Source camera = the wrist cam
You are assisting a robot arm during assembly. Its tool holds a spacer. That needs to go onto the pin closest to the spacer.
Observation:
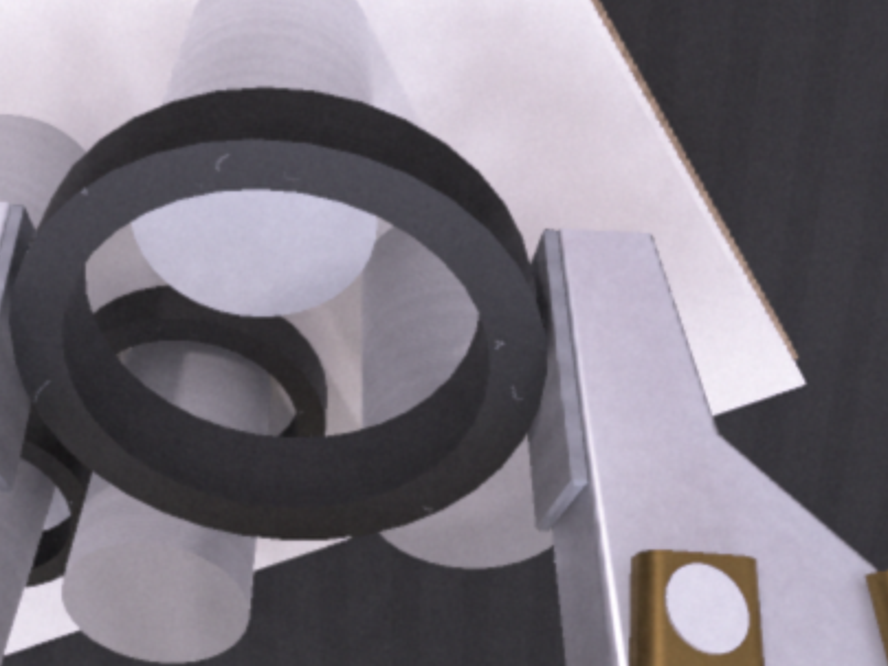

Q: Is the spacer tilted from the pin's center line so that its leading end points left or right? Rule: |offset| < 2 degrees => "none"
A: none
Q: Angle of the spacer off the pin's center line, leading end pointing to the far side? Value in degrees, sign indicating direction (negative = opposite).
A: 0
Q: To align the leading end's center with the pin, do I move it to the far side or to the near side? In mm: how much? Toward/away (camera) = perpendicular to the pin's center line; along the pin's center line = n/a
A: Far side, 2.8 mm
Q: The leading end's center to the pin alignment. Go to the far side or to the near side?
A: Far side
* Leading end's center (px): (279, 298)
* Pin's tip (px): (252, 222)
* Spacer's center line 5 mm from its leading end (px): (273, 342)
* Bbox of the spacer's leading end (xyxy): [37, 87, 532, 468]
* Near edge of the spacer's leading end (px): (308, 88)
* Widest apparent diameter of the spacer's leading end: 497 px
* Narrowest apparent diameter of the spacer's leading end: 378 px
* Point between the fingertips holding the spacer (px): (280, 253)
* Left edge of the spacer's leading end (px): (37, 263)
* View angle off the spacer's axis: 43 degrees
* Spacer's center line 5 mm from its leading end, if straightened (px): (274, 342)
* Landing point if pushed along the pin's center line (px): (288, 203)
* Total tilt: 1 degree
